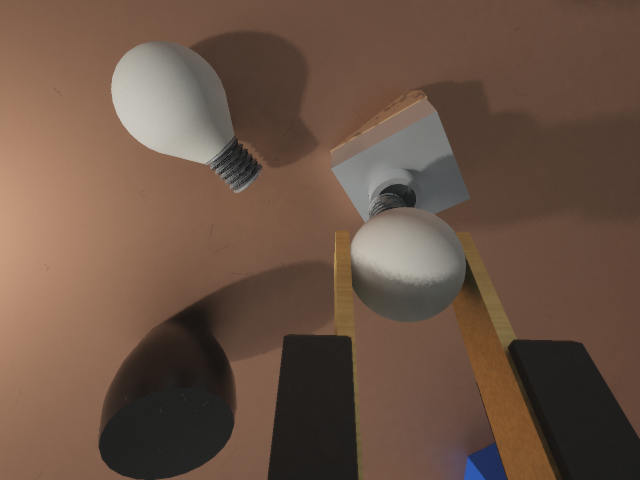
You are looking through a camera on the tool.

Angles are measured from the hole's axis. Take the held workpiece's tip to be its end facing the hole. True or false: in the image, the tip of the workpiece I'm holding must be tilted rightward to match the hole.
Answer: True
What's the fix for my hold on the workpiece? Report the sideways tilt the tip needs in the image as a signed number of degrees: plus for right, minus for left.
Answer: 3°
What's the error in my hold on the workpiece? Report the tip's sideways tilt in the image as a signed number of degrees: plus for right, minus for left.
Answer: -3°
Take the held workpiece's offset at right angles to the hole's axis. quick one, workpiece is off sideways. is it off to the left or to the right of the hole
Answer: to the left
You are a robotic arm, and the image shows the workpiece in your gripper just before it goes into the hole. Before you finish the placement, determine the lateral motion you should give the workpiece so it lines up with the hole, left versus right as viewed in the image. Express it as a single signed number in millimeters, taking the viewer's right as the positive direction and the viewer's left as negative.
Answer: +4.1 mm
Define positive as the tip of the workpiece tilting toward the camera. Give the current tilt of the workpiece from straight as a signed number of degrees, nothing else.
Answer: -3
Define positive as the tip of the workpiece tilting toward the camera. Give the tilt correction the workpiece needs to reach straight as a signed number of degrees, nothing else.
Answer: 3
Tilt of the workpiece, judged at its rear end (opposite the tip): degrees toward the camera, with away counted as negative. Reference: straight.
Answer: 3°
